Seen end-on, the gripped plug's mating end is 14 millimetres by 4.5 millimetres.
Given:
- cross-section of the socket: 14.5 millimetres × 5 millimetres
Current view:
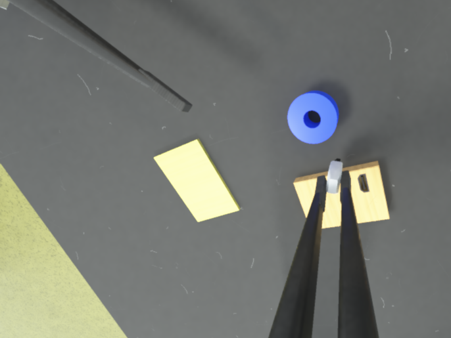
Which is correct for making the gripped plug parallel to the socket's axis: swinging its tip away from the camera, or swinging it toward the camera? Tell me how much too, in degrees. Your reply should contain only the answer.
0 degrees
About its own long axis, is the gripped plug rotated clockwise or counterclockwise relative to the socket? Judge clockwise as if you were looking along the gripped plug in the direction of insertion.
clockwise
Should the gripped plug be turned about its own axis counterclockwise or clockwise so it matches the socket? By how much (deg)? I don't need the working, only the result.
22 degrees counterclockwise
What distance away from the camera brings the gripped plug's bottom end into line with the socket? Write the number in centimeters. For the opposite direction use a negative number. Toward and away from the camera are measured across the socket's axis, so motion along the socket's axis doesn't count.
1.49
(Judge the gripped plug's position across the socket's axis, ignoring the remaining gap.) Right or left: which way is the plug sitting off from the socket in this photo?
left
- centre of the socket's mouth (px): [363, 183]
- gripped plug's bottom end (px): [336, 166]
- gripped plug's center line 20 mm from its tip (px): [334, 178]
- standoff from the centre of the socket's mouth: 0.37 cm
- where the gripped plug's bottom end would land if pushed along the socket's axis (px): [336, 164]
